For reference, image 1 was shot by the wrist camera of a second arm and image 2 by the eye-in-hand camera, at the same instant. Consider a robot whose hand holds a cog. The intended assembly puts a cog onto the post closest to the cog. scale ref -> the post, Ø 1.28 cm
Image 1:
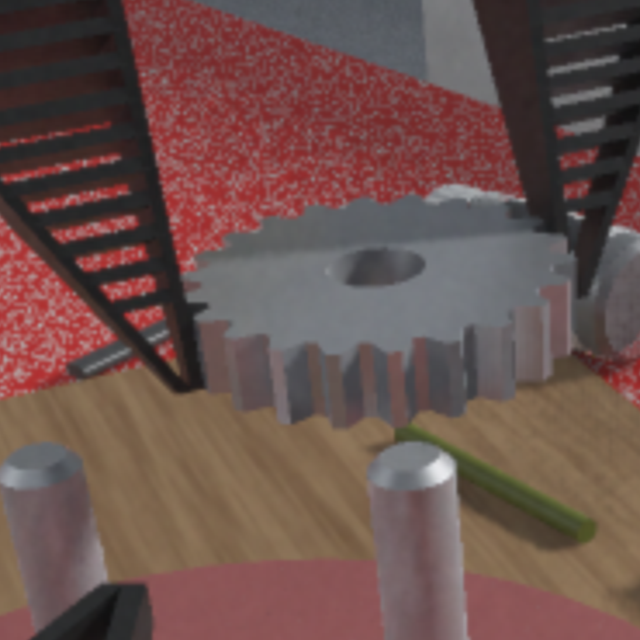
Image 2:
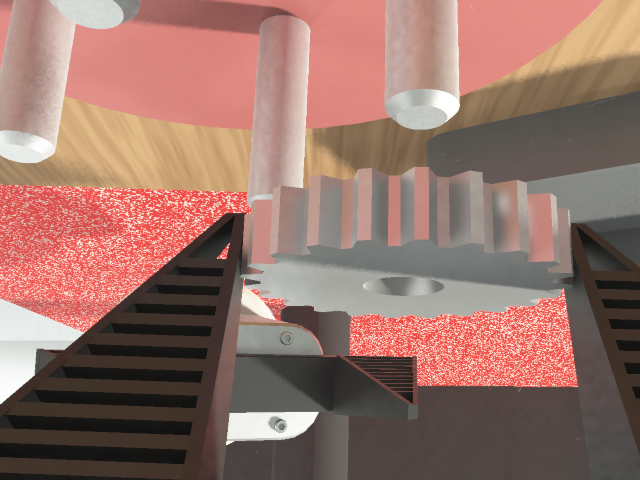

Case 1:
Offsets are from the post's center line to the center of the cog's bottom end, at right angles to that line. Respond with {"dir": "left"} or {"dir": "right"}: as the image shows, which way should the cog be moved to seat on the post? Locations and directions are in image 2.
{"dir": "right"}
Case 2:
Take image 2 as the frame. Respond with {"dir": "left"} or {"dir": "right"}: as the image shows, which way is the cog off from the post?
{"dir": "left"}
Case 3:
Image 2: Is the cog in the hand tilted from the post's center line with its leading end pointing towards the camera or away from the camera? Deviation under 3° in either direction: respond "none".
none
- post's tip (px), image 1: [409, 456]
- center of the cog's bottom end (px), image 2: [403, 227]
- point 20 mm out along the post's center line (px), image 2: [422, 227]
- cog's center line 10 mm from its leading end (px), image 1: [376, 267]
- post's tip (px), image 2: [421, 118]
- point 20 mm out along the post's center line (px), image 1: [398, 325]
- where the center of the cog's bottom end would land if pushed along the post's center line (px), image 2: [404, 121]
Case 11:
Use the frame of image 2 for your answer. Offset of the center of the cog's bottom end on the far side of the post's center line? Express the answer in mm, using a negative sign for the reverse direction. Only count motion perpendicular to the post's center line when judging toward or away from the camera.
+1.1
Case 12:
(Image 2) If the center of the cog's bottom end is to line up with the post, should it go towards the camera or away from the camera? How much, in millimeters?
towards, 1.1 mm
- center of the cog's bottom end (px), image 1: [382, 337]
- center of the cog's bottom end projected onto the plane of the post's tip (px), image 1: [394, 465]
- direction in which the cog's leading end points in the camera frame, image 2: [0.04, -0.96, 0.29]
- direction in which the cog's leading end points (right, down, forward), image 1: [0.06, 0.81, 0.58]
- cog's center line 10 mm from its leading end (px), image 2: [403, 286]
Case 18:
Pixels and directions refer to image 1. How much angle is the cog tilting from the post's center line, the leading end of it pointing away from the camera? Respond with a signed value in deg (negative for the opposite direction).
+1.4
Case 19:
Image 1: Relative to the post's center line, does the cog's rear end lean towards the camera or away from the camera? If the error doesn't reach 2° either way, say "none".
none
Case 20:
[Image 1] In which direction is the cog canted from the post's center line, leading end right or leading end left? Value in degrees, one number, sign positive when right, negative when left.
-0.6
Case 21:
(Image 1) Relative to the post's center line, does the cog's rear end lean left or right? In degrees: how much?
right, 0.6°
